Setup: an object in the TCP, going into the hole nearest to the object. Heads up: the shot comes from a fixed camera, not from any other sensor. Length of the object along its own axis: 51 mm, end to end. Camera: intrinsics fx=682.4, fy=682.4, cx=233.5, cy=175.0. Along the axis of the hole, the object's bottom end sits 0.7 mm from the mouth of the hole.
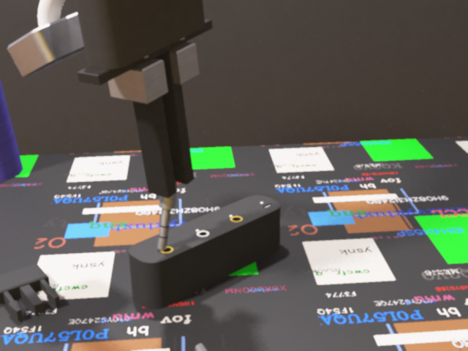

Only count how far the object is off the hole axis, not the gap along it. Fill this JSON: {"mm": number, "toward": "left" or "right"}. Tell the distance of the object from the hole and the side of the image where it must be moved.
{"mm": 3.2, "toward": "right"}

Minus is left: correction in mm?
3.2 mm

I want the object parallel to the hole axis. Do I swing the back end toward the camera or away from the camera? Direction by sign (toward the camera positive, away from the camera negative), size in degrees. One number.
10

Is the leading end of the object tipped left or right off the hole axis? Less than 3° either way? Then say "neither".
left

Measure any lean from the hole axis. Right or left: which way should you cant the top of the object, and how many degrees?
Left, 10 degrees

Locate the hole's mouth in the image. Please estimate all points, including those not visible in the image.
(166, 249)

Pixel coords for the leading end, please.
(161, 249)

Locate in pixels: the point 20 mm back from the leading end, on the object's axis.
(165, 221)

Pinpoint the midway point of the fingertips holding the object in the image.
(171, 186)

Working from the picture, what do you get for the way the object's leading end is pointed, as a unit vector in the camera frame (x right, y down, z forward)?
[-0.13, 0.97, 0.22]

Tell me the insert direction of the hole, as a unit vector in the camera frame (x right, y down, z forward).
[0.01, 0.92, 0.40]

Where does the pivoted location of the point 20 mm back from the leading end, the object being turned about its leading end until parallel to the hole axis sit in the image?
(160, 223)

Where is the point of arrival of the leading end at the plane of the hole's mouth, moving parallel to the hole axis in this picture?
(161, 250)
